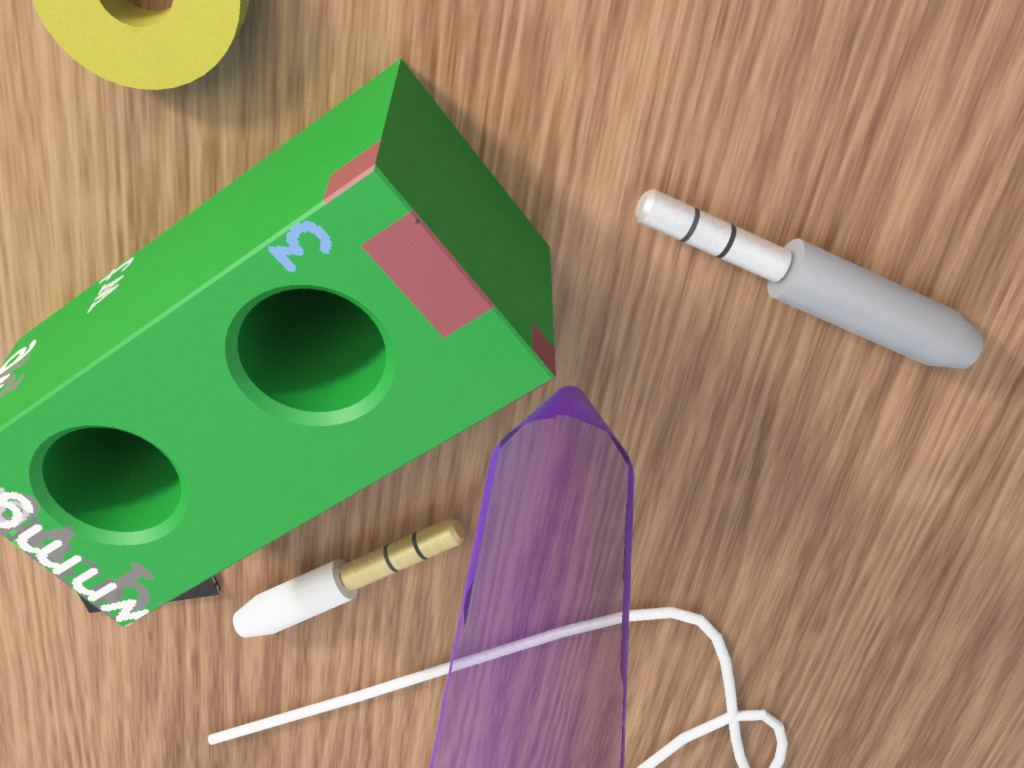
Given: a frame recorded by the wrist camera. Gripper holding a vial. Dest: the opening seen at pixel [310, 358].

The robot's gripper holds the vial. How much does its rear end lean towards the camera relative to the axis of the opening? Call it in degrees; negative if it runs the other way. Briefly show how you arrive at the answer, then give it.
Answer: Leading end at (570, 399)
50 mm back along its center line: (540, 658)
If it were straight, that would be at (586, 658)
The difference has a component of 5.7 px further from the camera
At about 6.1 px/mm, that's 5.7 / 6.1 = 0.9 mm
Its rear end leans asin(0.9 / 50) = 1° that way, so its leading end points nearer to the camera
Answer: -1
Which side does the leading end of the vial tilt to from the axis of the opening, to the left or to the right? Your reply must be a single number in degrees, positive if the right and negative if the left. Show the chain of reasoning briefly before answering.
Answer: Leading end at (570, 399)
50 mm back along its center line: (540, 658)
If it were straight, that would be at (586, 658)
The difference has a component of 45.1 px to the left
At about 8.78 px/mm, that's 45.1 / 8.78 = 5.1 mm
Its rear end leans asin(5.1 / 50) = 6° that way, so its leading end points to the right
Answer: 6
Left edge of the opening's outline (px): (235, 350)
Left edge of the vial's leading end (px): (553, 396)
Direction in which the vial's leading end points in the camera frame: [0.11, -0.58, 0.81]
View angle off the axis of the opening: 35°
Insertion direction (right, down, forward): [0.01, -0.58, 0.82]
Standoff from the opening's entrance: 7.8 mm
